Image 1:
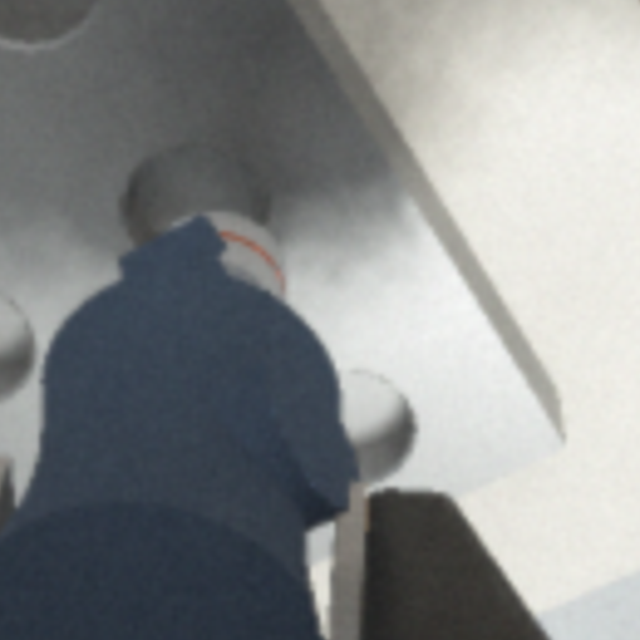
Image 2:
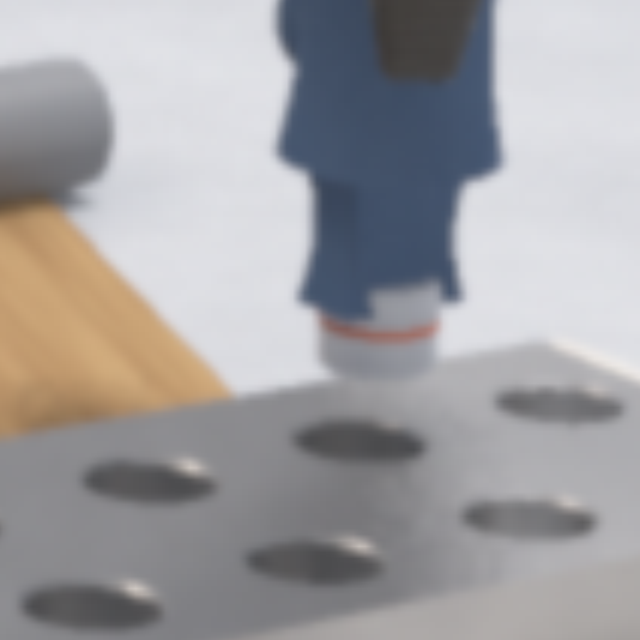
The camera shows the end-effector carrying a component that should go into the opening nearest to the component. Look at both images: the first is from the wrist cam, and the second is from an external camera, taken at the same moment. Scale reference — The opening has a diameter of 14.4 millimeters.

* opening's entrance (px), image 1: [196, 218]
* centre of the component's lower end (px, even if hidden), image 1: [219, 272]
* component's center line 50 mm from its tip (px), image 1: [150, 602]
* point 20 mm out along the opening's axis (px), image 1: [171, 317]
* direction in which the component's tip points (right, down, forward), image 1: [-0.02, -0.55, 0.84]
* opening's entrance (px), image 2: [359, 440]
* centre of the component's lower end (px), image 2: [376, 363]
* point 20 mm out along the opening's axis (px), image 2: [370, 266]
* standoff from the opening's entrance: 8.0 mm
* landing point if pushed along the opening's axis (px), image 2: [371, 432]
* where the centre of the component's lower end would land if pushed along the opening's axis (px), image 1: [227, 235]
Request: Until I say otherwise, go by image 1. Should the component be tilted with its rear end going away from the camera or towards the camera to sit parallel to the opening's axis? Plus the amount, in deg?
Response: 0 deg
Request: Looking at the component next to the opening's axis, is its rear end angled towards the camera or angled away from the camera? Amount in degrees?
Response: 0 deg
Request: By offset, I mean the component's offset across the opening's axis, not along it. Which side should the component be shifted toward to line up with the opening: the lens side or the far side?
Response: the lens side
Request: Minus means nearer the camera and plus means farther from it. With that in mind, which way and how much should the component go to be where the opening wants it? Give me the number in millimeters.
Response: -0.9 mm
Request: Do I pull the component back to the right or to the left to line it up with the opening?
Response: left
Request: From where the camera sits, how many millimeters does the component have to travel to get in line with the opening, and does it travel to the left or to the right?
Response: 3.3 mm, to the left
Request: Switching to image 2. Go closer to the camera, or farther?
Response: Closer.
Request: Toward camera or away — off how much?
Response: 3.2 mm away from the camera.
